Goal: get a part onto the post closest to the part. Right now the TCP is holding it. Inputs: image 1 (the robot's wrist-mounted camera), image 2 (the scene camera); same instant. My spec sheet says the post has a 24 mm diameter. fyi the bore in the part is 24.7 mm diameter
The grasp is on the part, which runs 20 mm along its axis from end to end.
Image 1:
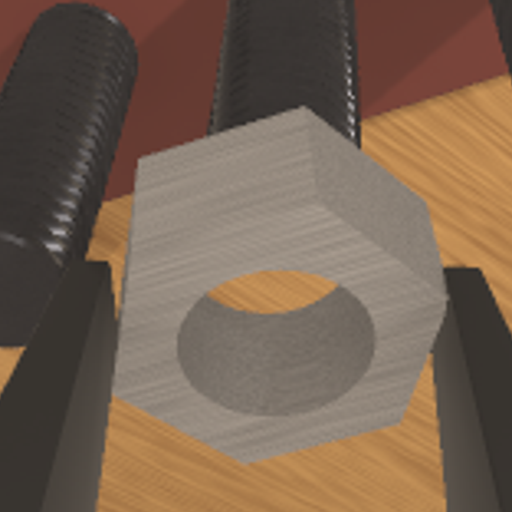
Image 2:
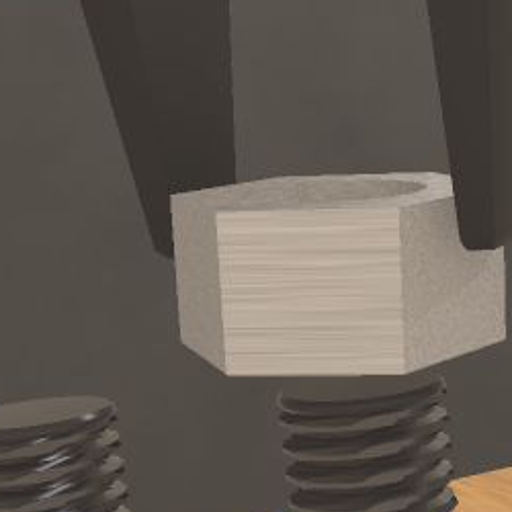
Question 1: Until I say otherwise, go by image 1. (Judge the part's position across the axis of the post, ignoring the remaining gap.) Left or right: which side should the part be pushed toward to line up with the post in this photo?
right

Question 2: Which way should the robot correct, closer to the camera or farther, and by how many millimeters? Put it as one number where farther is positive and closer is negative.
-2.2 mm

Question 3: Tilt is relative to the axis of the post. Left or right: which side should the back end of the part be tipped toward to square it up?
Left

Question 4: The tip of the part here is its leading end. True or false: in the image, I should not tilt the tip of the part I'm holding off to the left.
True

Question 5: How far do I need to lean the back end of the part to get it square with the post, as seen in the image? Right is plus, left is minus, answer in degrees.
-5°
